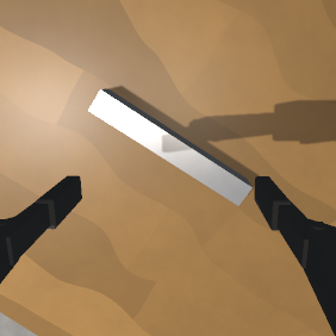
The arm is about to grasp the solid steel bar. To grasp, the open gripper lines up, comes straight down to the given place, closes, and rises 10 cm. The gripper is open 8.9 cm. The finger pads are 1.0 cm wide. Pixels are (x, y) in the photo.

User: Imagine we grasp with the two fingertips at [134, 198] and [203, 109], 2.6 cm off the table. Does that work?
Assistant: No.
